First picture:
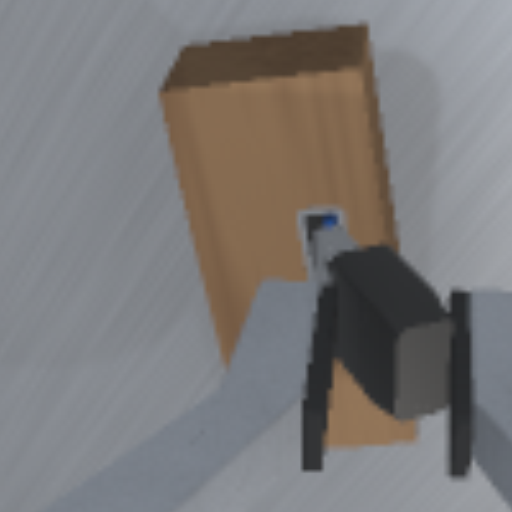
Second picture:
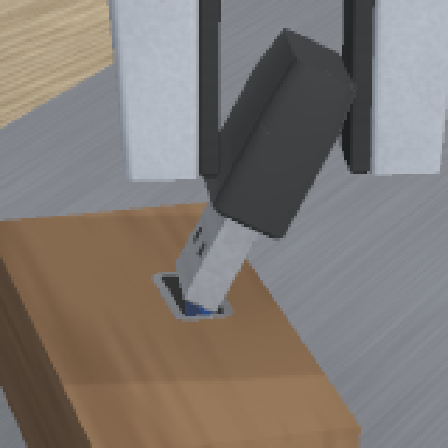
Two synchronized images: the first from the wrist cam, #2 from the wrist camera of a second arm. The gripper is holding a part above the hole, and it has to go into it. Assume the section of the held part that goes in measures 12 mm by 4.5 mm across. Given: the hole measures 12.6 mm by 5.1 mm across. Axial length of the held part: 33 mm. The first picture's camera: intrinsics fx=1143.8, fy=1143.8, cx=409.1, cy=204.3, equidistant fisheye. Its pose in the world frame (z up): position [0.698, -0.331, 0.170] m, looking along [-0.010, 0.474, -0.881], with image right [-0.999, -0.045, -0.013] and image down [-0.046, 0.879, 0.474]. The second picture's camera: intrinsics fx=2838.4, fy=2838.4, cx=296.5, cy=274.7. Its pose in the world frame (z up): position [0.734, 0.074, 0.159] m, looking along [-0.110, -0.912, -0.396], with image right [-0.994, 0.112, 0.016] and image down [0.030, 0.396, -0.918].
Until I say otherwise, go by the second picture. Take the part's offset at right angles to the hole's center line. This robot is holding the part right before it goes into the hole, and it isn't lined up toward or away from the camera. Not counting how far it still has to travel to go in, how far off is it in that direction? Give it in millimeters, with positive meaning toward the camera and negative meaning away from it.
+1.3 mm
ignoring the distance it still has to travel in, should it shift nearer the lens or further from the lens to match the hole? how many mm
further from the lens, 1.3 mm
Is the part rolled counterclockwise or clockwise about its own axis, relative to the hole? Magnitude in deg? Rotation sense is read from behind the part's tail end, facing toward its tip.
clockwise, 9.5°
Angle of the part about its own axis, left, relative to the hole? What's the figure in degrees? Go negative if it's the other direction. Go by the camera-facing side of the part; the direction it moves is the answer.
9.5
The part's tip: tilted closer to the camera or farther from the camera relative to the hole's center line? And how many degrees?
closer, 5.1°
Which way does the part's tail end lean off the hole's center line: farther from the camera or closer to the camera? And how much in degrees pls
farther, 5.1°
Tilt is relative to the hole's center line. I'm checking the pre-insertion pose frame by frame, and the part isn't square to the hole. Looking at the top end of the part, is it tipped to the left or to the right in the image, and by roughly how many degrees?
To the right, about 26.9°
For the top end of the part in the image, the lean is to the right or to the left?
right
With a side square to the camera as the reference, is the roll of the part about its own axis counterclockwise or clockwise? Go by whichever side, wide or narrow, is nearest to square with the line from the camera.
counterclockwise
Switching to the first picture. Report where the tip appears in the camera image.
(327, 261)
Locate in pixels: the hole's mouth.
(326, 249)
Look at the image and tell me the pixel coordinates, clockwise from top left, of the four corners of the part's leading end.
(313, 229), (340, 224), (340, 292), (313, 298)
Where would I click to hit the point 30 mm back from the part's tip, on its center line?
(415, 362)
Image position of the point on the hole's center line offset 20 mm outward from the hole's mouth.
(315, 323)
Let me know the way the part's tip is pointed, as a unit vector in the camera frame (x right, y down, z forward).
[-0.45, -0.40, 0.80]
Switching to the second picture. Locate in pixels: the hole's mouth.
(192, 294)
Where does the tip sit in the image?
(194, 289)
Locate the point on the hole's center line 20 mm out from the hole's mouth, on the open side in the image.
(192, 141)
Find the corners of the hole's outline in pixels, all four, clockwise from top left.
(160, 276), (200, 272), (225, 313), (184, 317)
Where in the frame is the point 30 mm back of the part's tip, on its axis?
(309, 75)
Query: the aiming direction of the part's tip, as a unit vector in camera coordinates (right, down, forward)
[-0.46, 0.85, 0.26]
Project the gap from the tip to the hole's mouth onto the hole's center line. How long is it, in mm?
1.3 mm
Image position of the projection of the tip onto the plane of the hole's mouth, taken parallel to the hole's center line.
(194, 299)
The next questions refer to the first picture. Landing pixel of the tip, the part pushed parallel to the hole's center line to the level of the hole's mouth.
(327, 257)
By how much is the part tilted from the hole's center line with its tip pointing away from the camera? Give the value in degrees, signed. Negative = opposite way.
6.2
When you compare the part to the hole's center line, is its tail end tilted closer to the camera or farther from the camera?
closer
